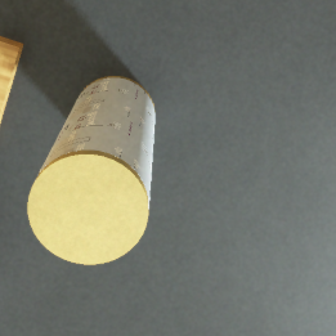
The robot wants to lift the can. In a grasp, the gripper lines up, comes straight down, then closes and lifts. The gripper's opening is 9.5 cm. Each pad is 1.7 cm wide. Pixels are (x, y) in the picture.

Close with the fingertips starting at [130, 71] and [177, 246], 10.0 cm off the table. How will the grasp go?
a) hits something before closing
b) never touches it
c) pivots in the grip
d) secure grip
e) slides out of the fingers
e
